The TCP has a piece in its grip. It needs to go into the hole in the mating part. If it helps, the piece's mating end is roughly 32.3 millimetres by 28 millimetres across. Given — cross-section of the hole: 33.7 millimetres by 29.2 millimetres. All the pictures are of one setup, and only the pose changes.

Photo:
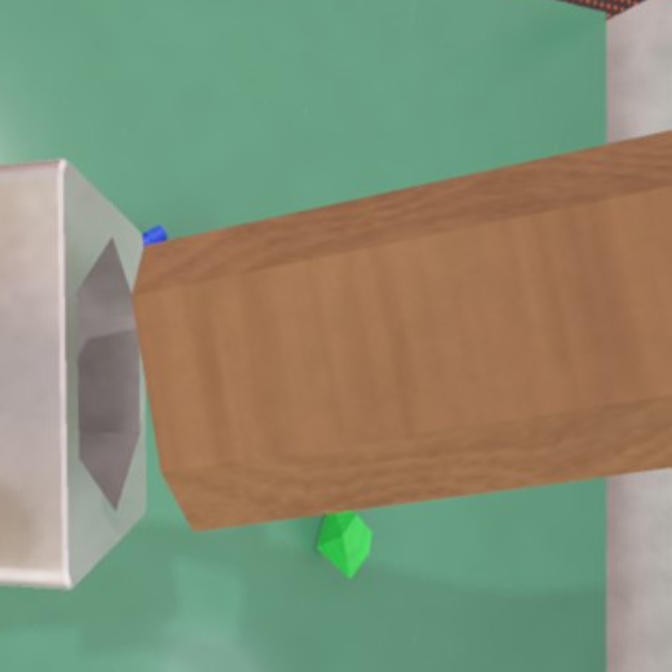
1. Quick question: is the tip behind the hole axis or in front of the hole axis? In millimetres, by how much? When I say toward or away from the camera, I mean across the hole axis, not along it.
In front, 5.7 mm
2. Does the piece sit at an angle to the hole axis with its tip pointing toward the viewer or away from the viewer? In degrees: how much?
Toward, 2°
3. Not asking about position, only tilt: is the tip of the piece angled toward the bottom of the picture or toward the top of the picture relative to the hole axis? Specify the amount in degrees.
Down, 9°
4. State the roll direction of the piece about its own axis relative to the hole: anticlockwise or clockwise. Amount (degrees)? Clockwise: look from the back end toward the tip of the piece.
Clockwise, 2°

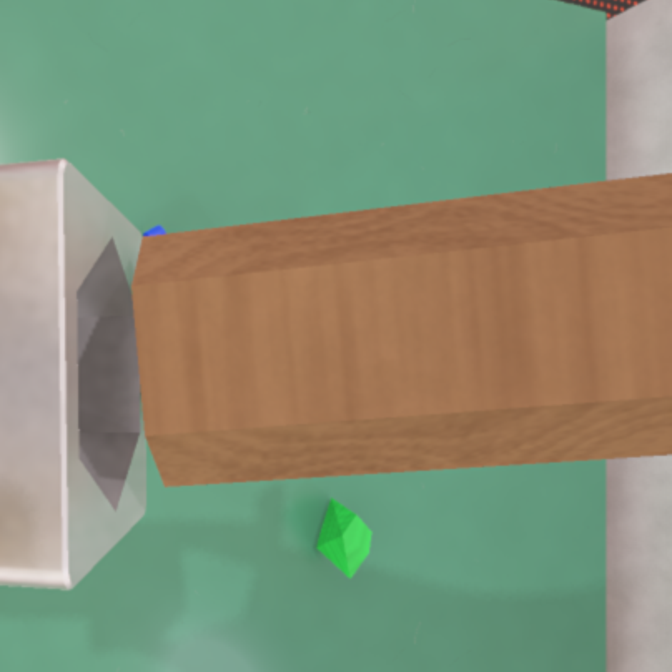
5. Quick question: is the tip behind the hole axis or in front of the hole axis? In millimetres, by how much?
Behind, 5.3 mm
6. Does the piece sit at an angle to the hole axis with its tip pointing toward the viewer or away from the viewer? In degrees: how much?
Toward, 4°
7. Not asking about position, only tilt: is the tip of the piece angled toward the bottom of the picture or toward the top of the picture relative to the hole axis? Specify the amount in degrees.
Down, 4°
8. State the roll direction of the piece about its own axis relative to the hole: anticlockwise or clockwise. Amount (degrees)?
Anticlockwise, 1°

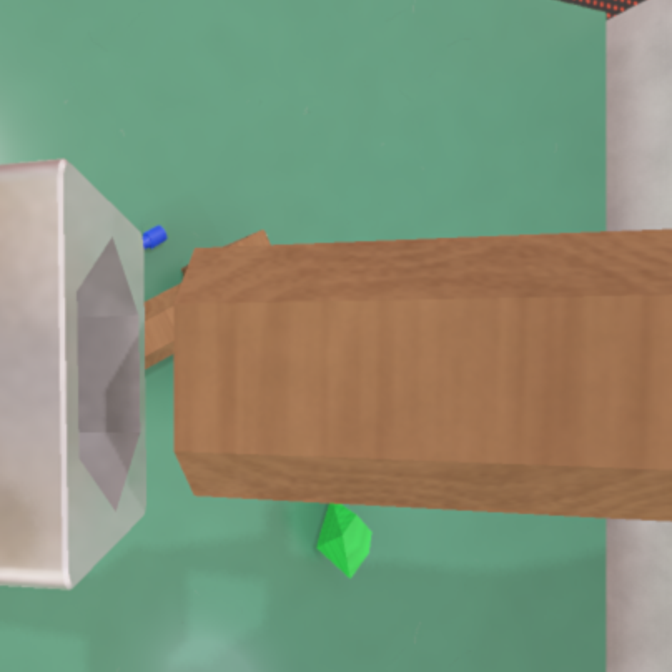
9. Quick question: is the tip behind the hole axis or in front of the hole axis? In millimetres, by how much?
Behind, 7.6 mm
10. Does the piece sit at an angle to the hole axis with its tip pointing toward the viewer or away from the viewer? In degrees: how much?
Away, 2°
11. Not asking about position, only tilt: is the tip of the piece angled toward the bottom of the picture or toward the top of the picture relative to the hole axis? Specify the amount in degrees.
Up, 1°
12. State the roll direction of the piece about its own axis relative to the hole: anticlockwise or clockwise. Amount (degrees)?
Anticlockwise, 2°

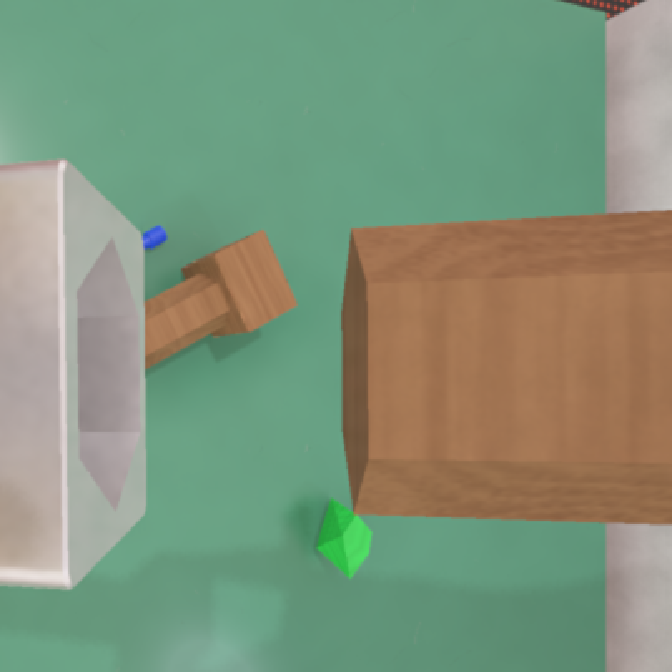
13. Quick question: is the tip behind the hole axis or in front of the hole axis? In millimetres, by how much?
0.0 mm
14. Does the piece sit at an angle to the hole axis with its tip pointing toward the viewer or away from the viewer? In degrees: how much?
0°
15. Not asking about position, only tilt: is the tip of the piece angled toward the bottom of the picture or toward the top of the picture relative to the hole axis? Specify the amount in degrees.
0°
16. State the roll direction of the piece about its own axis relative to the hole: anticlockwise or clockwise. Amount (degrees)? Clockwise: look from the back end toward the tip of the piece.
0°

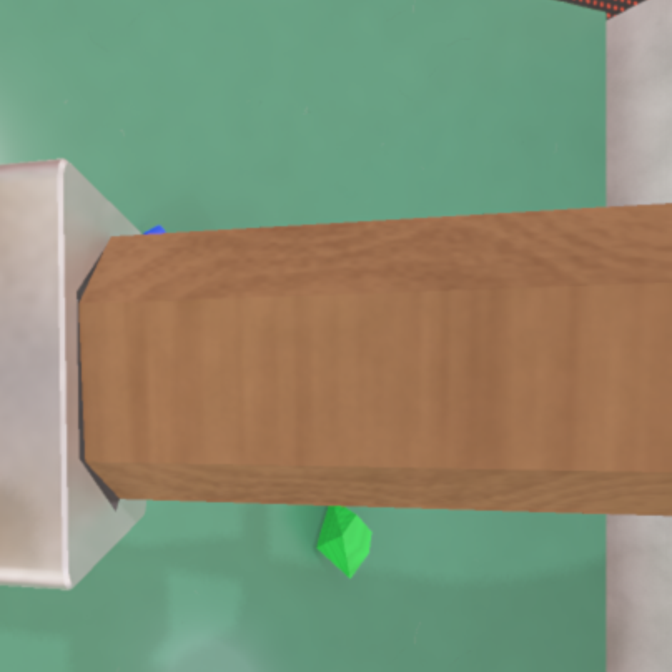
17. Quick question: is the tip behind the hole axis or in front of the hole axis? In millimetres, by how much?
Behind, 0.2 mm
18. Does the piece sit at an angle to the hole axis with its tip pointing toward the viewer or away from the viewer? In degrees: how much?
0°
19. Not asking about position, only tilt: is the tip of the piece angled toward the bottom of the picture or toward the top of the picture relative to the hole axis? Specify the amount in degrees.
0°
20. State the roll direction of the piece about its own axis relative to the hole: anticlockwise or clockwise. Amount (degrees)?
Anticlockwise, 6°

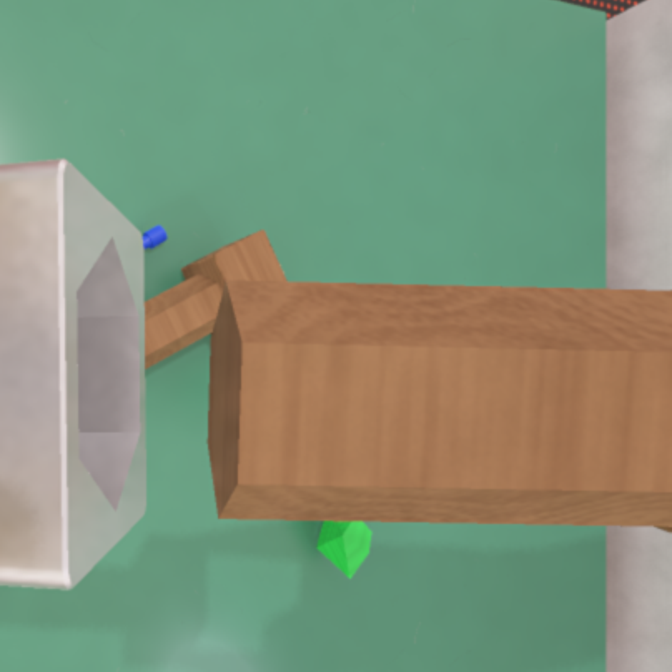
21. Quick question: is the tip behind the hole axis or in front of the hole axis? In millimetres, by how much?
Behind, 11.2 mm
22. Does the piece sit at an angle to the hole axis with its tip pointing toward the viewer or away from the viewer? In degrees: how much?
Toward, 14°
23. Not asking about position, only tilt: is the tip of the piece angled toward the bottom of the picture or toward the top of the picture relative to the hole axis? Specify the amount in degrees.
Up, 2°
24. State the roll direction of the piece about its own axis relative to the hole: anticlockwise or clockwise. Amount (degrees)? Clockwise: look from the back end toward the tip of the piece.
Anticlockwise, 3°
